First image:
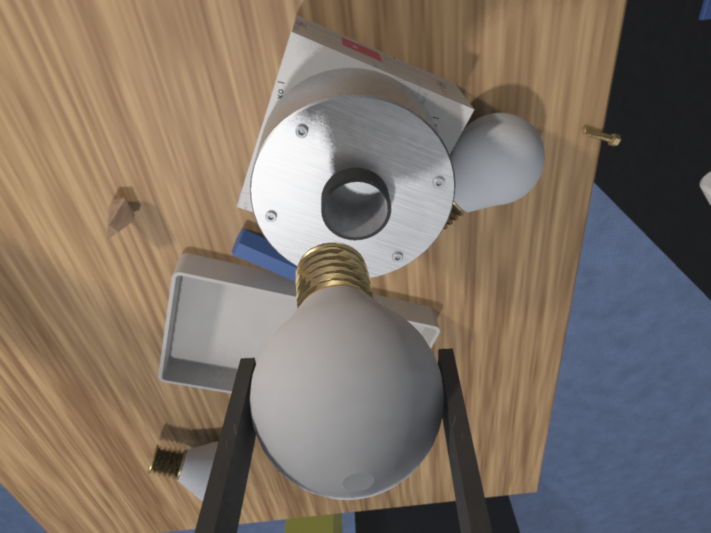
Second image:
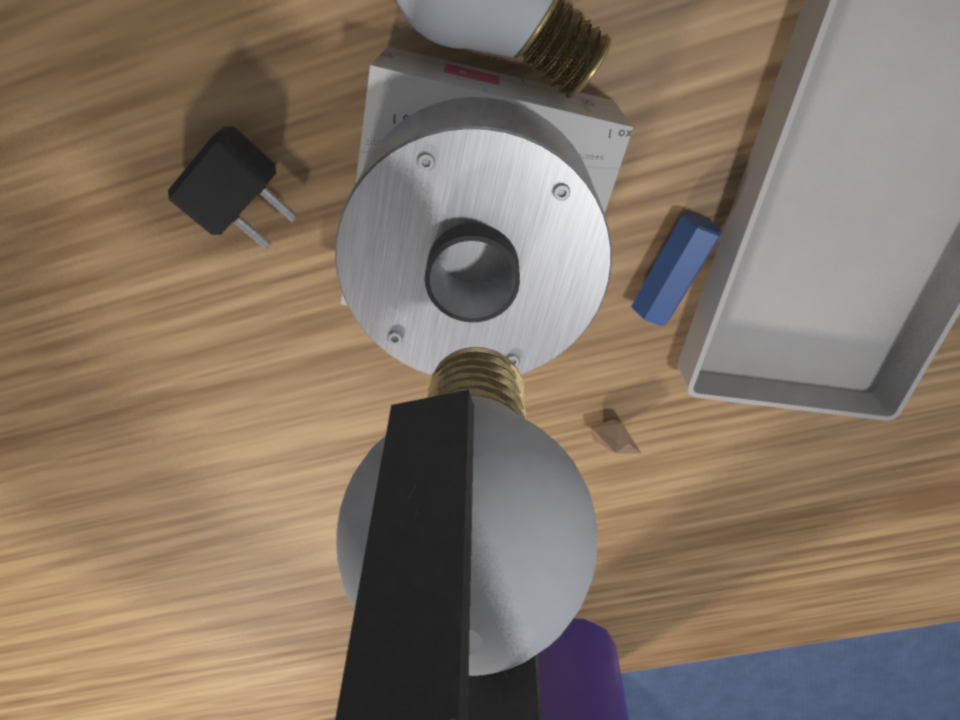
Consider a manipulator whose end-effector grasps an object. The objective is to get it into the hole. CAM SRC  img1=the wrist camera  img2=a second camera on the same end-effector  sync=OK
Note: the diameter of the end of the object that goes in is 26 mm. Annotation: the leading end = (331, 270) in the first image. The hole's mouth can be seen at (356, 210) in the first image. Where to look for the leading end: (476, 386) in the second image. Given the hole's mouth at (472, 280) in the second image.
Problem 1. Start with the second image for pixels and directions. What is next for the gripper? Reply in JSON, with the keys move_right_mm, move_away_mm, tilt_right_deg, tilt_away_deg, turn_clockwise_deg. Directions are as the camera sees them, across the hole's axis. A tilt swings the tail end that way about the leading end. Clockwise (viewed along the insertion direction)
{"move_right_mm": -2.8, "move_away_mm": -10.8, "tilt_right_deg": 1, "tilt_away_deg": 4, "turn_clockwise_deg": 0}
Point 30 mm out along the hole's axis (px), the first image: (360, 249)
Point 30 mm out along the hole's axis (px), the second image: (469, 327)
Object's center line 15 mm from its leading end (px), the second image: (474, 416)
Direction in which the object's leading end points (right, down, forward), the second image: [0.03, -0.48, 0.88]
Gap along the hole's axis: 4.28 cm
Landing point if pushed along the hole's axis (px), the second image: (479, 311)
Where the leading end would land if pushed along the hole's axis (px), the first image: (330, 212)
